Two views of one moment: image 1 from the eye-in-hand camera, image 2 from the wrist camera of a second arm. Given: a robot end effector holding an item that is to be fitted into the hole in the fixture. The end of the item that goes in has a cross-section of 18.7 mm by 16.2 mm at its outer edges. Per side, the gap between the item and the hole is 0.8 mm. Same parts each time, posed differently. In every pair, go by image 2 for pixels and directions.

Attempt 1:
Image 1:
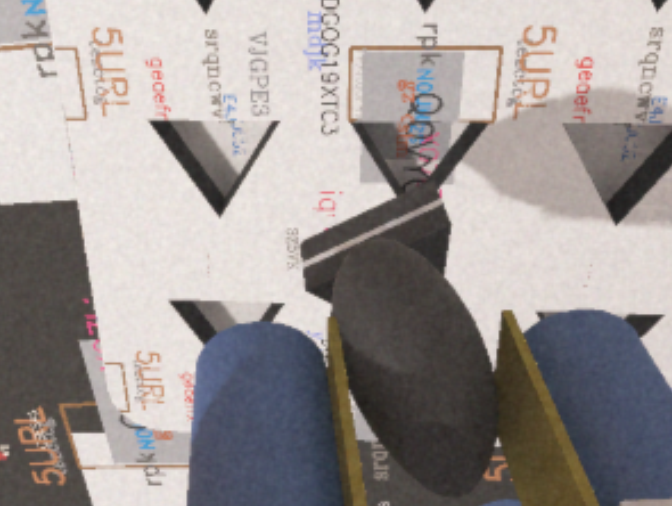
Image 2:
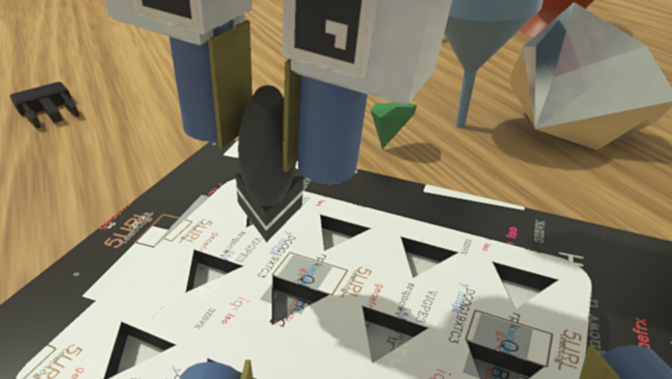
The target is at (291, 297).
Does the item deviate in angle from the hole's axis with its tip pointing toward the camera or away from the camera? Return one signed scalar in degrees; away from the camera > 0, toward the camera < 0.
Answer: +3

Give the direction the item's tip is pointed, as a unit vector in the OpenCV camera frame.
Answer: [-0.08, 0.69, 0.72]

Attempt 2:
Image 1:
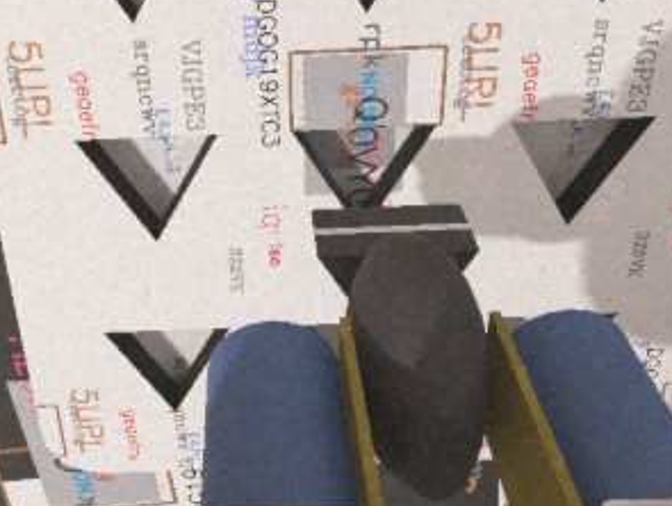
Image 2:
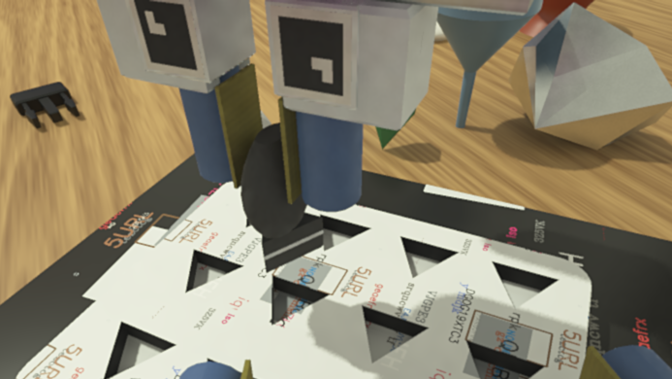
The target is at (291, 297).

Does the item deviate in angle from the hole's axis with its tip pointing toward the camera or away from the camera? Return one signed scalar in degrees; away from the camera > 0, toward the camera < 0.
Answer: 0

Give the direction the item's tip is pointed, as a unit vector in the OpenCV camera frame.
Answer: [0.03, 0.72, 0.69]

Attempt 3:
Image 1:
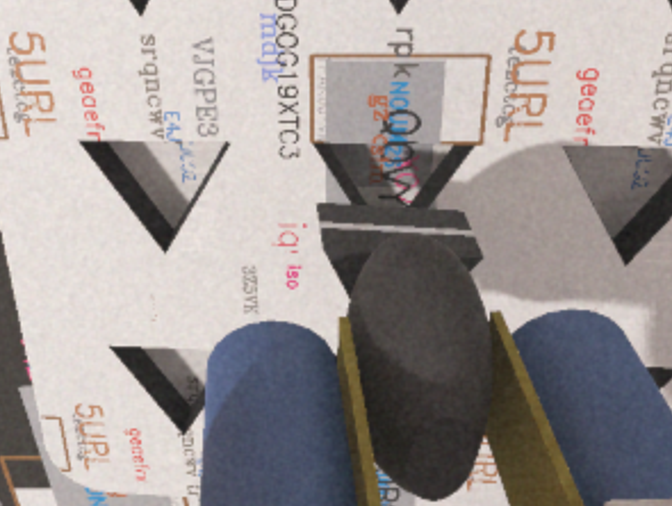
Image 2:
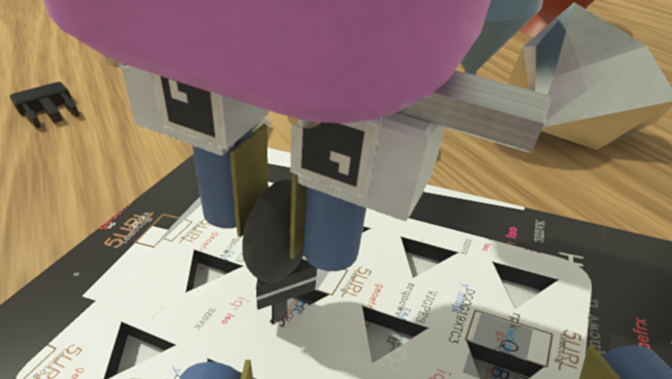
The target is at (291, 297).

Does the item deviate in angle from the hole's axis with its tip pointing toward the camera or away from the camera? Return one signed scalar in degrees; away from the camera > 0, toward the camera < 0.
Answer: +4

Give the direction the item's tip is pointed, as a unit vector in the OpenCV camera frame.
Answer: [-0.07, 0.68, 0.73]

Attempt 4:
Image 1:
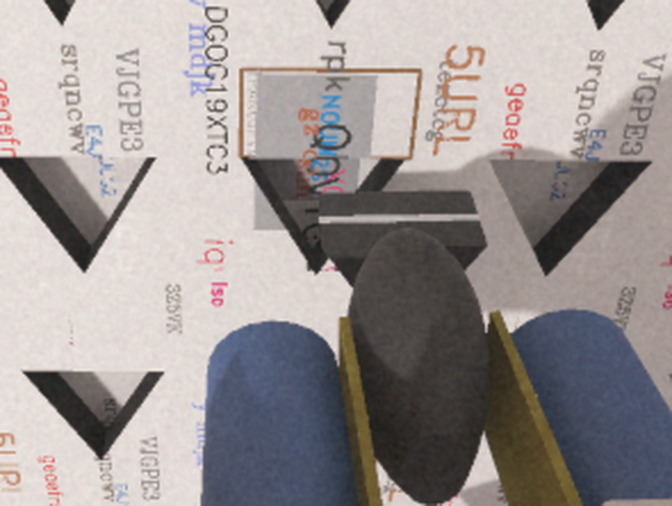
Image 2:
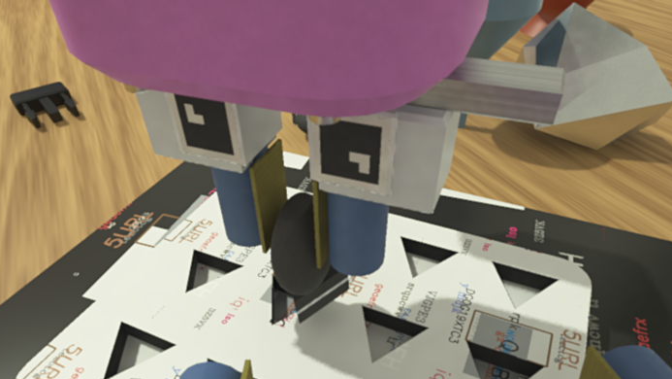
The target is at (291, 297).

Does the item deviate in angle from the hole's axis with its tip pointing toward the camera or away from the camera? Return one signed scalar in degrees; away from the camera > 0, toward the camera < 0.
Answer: +5

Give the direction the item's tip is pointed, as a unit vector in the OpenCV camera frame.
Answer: [0.11, 0.65, 0.75]

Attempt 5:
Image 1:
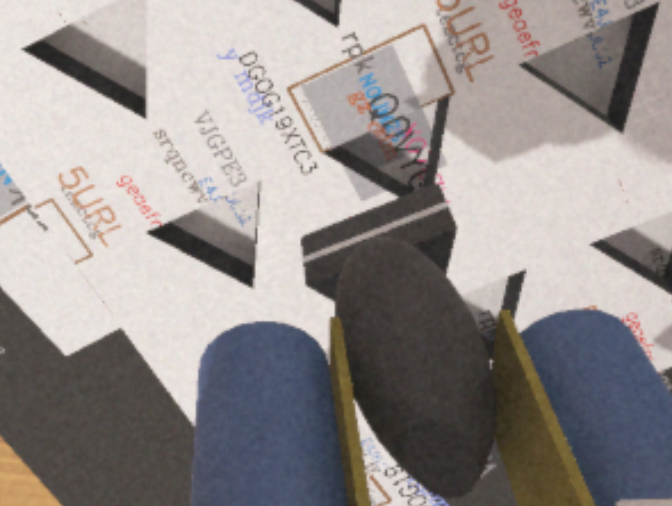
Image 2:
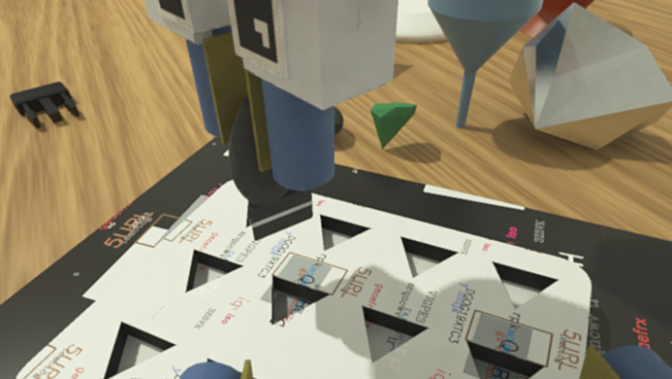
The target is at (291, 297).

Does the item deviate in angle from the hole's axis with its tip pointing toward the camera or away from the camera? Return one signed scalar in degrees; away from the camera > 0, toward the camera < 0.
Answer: 0

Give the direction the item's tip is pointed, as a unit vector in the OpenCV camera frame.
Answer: [0.03, 0.72, 0.69]

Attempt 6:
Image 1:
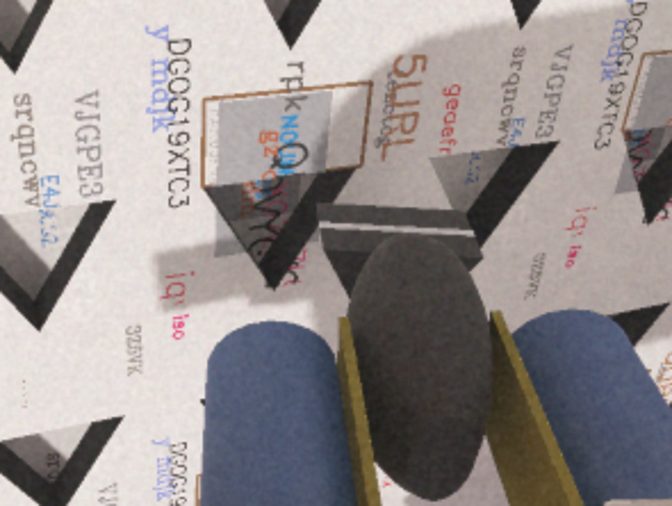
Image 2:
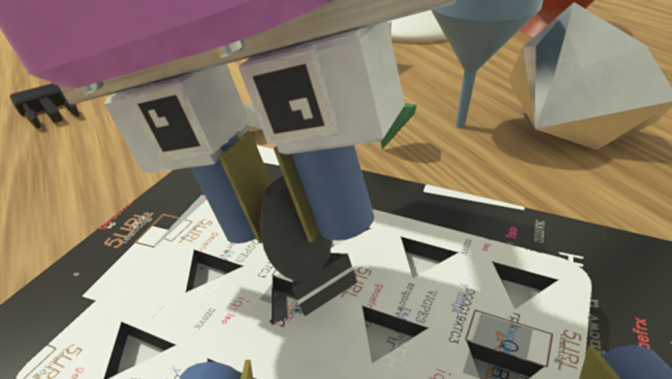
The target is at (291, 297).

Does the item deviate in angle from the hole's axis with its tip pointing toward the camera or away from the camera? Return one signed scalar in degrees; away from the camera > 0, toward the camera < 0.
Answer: -10

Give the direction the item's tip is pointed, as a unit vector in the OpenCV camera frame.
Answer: [0.30, 0.78, 0.55]
